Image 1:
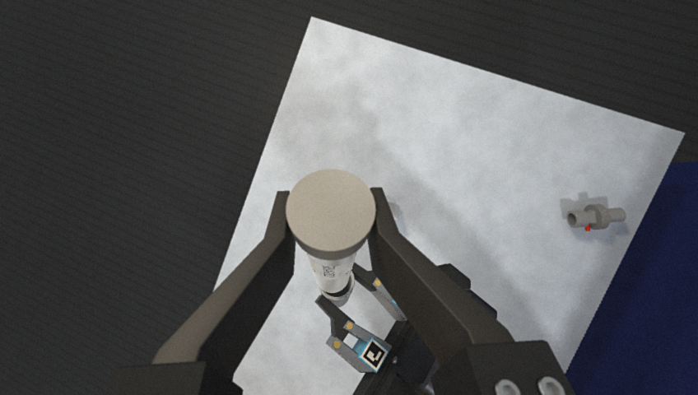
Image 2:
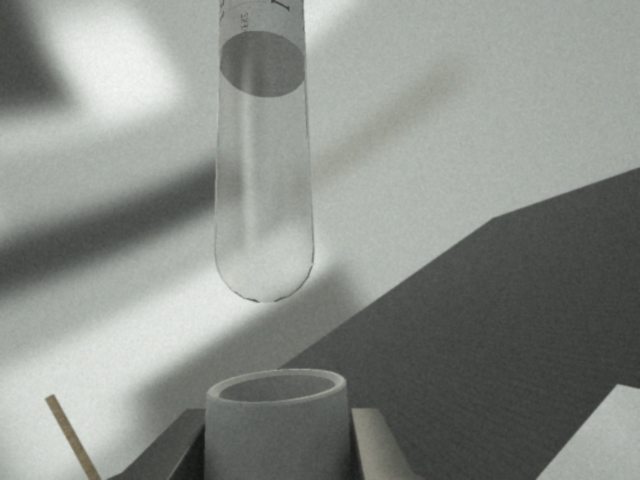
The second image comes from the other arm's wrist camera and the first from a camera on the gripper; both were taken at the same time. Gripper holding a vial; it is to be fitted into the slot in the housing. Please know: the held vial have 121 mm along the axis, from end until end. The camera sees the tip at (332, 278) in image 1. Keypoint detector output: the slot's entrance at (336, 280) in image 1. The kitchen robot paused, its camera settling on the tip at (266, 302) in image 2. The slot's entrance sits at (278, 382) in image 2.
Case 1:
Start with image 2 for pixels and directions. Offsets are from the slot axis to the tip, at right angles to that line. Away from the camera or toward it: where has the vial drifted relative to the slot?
Away from it
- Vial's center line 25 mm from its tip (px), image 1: (332, 270)
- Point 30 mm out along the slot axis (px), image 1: (336, 272)
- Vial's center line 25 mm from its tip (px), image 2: (265, 195)
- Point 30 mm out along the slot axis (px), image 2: (275, 239)
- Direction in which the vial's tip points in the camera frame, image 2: [0.05, 0.98, -0.20]
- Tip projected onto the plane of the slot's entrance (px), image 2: (267, 381)
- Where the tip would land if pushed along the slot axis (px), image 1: (332, 281)
